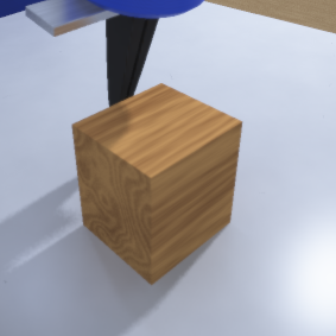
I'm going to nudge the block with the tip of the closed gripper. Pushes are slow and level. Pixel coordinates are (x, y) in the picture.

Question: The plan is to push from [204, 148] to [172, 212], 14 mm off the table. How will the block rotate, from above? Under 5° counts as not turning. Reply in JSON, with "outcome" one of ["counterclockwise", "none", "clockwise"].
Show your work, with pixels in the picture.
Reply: In the picture, it goes mostly down.
The center of mass is at [156, 176]. Projected to the push's height, it's at [156, 207].
The push's line passes right of the center of mass.
Pushing down, right of the center of mass, turns it clockwise.
Answer: {"outcome": "clockwise"}
